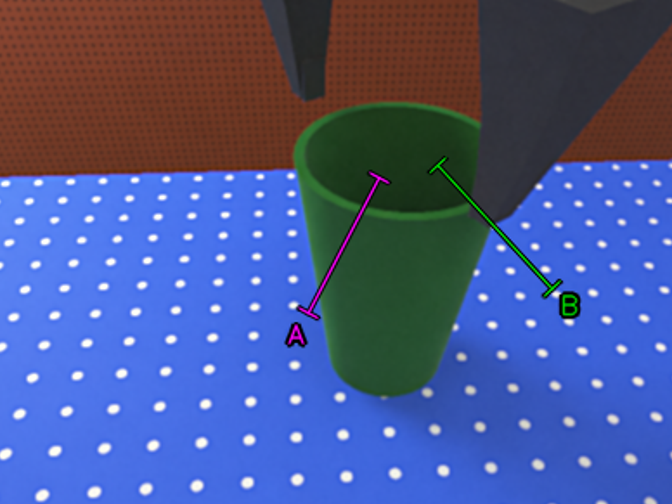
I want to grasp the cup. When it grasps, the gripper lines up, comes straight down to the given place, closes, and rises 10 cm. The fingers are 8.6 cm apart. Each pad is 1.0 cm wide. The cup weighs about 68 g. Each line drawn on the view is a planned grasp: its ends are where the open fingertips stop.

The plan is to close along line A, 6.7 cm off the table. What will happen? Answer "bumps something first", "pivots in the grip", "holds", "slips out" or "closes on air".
holds
